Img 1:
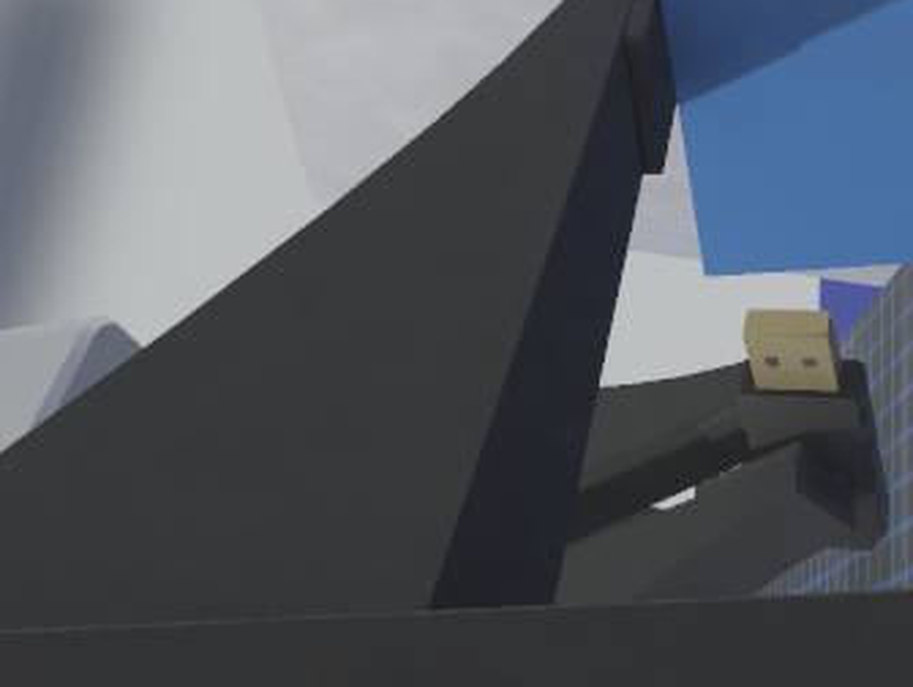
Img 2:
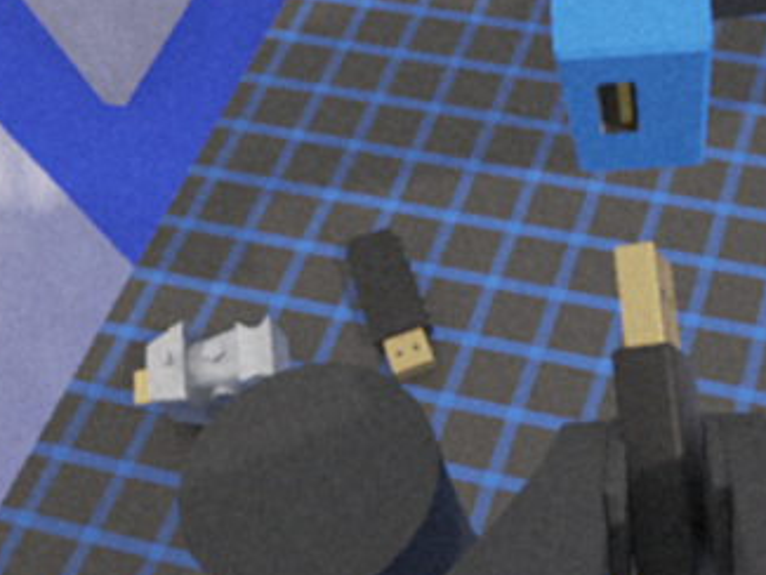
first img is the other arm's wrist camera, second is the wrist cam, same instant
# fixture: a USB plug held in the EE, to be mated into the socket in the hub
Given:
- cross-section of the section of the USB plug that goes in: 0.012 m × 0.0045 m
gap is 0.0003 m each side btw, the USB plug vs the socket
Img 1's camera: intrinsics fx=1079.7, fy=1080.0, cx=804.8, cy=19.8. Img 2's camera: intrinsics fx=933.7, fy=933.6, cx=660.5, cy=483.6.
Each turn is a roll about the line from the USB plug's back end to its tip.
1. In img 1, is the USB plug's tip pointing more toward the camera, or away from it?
Toward
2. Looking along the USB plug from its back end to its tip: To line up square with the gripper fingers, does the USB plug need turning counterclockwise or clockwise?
Clockwise
